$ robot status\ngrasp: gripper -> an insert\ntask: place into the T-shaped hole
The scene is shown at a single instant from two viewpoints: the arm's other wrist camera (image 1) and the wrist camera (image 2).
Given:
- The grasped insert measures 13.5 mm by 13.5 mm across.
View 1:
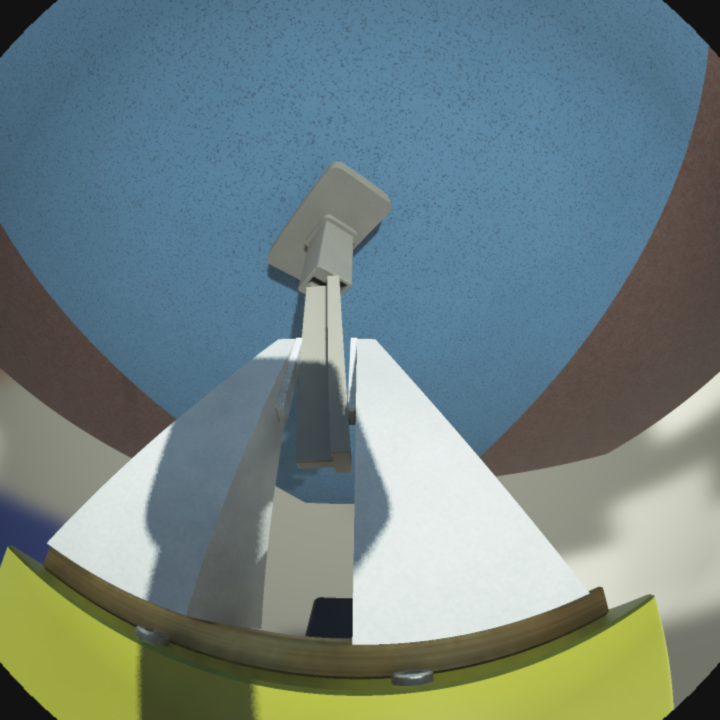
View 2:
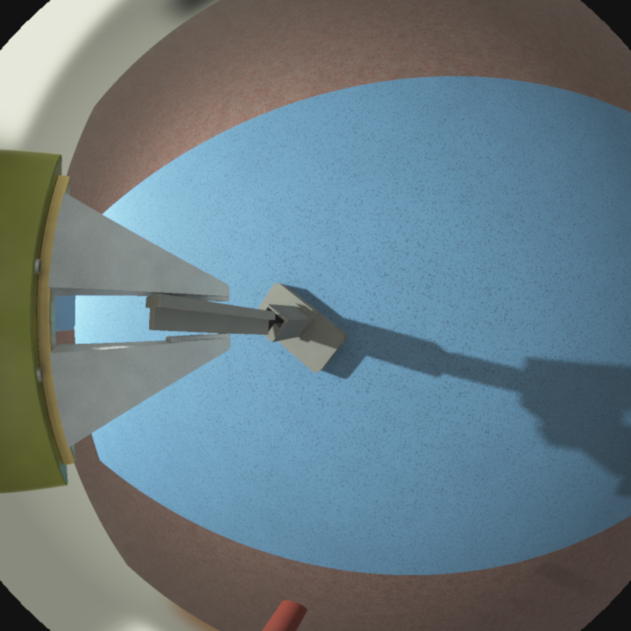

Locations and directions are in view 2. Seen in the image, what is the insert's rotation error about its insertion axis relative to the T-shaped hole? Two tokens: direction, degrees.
anticlockwise 38
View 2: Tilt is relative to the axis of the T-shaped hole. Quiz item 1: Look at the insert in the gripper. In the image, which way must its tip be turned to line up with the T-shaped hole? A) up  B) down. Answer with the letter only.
A
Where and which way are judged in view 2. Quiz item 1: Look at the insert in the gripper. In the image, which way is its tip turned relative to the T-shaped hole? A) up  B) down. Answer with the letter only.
B
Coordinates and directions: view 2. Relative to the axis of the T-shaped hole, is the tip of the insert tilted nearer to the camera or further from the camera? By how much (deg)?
7° nearer
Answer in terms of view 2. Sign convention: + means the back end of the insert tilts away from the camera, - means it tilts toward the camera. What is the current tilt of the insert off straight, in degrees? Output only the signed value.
+7
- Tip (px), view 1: (323, 289)
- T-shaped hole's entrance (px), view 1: (324, 287)
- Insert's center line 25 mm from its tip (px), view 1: (322, 329)
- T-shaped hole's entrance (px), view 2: (269, 323)
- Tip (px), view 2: (266, 323)
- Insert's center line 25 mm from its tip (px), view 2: (236, 320)
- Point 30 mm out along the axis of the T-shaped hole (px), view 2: (240, 325)
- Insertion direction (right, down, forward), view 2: [0.33, -0.01, 0.94]
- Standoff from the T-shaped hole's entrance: 2.7 mm
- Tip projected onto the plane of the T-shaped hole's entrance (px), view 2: (268, 323)
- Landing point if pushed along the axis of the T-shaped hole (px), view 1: (324, 285)
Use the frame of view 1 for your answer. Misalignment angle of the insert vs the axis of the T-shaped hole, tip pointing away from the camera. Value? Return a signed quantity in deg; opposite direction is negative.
8
